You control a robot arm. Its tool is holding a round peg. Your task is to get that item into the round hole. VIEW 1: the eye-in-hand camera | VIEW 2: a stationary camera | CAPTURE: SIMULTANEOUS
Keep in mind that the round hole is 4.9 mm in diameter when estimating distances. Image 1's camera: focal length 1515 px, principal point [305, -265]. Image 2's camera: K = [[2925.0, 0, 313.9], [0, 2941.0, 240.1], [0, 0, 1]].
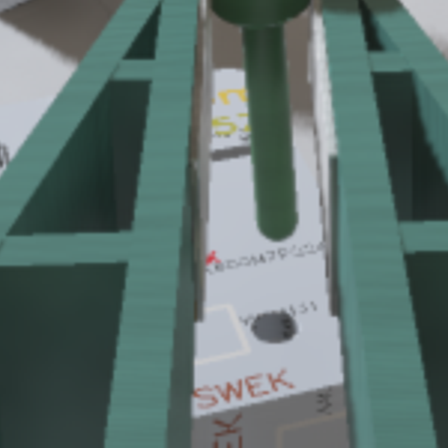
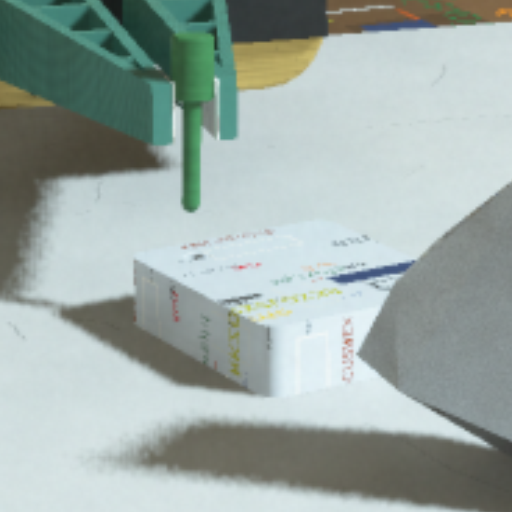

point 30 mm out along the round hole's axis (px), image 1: [269, 66]
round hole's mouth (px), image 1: [275, 327]
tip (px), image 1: [278, 237]
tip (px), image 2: [190, 212]
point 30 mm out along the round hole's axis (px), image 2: [190, 129]
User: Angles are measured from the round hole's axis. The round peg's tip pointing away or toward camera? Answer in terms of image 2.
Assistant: toward
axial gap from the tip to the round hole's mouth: 11 mm
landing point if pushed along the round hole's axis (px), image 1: [280, 326]
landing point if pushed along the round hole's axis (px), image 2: [191, 256]
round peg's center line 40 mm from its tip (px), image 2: [193, 39]
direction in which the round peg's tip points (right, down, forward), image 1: [0.06, 0.95, 0.31]
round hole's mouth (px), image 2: [193, 256]
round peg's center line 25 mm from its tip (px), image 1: [262, 17]
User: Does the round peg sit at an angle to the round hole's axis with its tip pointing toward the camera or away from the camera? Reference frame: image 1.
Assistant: away
